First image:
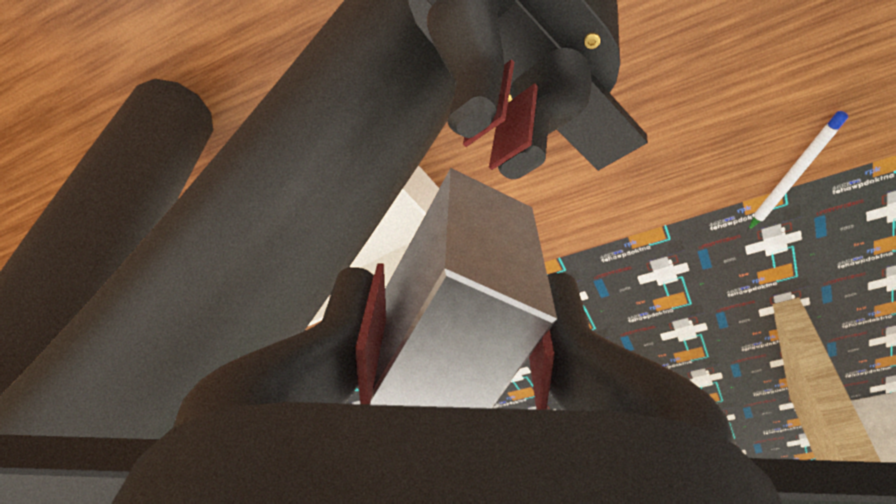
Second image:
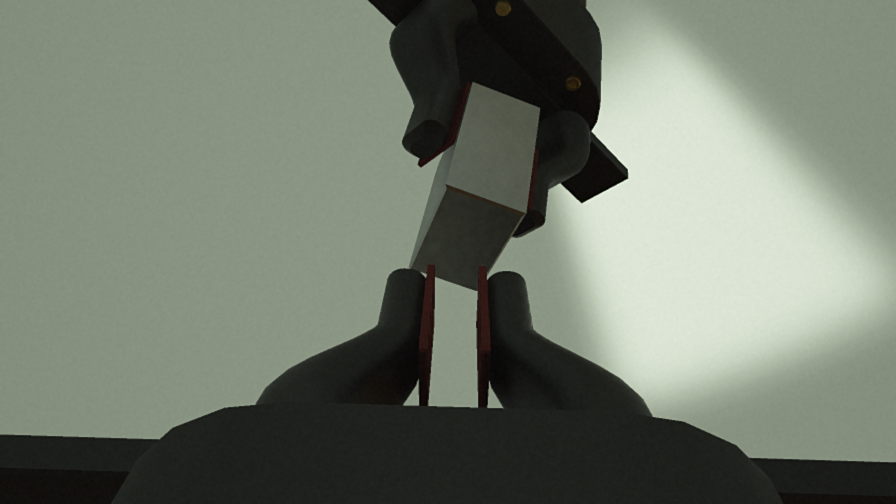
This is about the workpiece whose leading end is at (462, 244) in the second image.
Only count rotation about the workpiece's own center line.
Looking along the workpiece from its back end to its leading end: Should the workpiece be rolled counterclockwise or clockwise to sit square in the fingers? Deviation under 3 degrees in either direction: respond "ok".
Counterclockwise
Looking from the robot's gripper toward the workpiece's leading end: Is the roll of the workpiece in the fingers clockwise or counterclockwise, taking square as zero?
Clockwise
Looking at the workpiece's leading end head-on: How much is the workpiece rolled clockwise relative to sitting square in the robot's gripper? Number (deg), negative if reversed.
-26
